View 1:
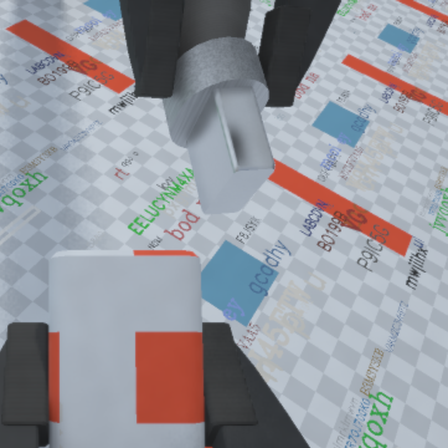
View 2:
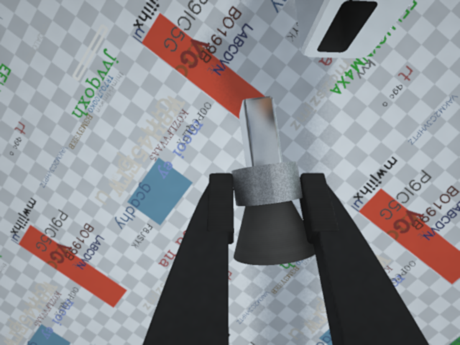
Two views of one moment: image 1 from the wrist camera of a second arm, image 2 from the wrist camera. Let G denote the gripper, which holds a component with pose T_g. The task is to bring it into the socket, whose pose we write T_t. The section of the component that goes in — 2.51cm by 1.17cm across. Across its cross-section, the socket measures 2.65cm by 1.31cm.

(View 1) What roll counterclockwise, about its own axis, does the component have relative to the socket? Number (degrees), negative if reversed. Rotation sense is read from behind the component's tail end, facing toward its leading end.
5
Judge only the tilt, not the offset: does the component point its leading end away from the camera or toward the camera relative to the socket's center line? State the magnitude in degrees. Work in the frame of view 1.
Toward, 11°
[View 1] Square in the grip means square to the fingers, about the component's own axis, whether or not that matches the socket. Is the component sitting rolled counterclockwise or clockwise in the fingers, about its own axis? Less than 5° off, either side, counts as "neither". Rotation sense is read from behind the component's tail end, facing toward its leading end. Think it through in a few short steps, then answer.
Across its leading end, its midline runs from [217, 194] to [256, 192]
Square in the fingers, that would run from [218, 194] to [255, 192]
So it's rolled about 1° clockwise
Answer: neither
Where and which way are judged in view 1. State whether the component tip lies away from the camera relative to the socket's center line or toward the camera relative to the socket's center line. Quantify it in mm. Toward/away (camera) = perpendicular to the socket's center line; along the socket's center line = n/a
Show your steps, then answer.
View 1: leading end at [237, 193], socket at [129, 263]
View 2: leading end at [254, 106], socket at [344, 29]
Let g be the gap along the axis, d the offset away from view 1's camera, and s the offset to the right in view 1
s ≈ 26.9 mm
In view 1 it looks 18.7 mm out along the axis: 0.99 g - 0.15 d + 0.02 s = 18.7
In view 2 it looks -38.0 mm across the axis (right is positive): -0.73 d - 0.69 s = -38.0
Solving: g = 22.4 mm, d = 26.6 mm
Answer: Away, 26.6 mm
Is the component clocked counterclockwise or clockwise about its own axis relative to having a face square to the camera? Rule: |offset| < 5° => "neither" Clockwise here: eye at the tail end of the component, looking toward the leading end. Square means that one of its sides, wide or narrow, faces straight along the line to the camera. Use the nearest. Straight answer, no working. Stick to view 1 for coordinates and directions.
Counterclockwise
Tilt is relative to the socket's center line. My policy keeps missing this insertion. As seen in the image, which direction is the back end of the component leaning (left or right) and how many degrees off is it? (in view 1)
Left, 10 degrees
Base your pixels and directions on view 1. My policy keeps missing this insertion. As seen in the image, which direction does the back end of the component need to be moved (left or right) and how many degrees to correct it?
Right, 10 degrees
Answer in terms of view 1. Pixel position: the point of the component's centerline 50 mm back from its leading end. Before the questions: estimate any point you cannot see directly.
[200, 49]
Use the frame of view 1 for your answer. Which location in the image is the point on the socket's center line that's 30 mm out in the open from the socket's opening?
[128, 140]
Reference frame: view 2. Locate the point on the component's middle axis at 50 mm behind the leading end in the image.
[271, 228]
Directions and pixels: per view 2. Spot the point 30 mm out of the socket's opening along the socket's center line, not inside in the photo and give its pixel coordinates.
[357, 99]
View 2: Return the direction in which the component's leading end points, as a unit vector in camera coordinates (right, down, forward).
[-0.13, -0.99, 0.04]
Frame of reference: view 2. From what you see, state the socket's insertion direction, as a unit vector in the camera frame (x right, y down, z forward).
[-0.04, -0.96, 0.28]
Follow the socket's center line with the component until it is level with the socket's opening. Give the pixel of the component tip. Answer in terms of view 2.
[251, 59]
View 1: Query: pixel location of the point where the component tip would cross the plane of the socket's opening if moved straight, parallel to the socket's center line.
[239, 273]
